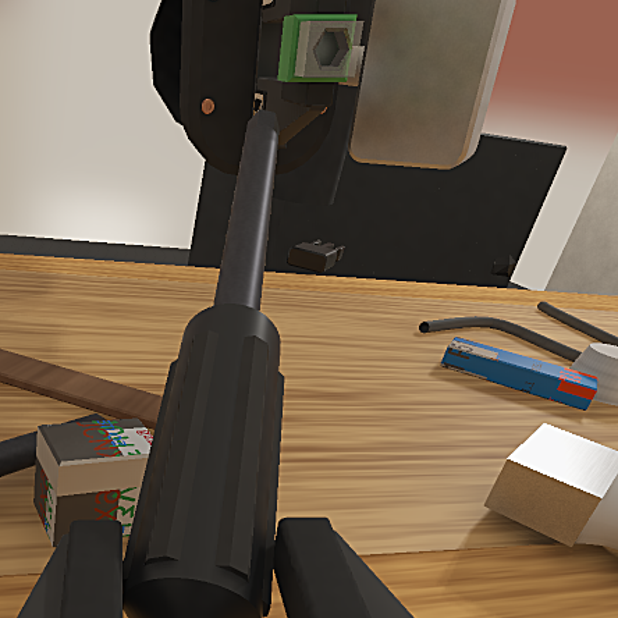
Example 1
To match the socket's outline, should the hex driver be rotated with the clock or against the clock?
against
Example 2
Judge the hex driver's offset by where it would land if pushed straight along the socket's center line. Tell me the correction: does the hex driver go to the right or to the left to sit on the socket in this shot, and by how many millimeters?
To the right, 17 millimeters
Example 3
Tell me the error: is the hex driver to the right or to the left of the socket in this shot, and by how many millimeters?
To the left, 17 millimeters
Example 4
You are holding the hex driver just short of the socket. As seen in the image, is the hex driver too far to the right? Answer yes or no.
No
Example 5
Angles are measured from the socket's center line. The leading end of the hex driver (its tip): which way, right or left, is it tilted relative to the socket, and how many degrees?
Right, 12°
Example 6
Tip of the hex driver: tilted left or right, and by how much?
Right by 12°
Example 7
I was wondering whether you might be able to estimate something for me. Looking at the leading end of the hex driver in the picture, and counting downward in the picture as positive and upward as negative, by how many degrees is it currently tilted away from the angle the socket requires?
-16°
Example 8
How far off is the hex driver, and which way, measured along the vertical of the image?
15 mm toward the bottom
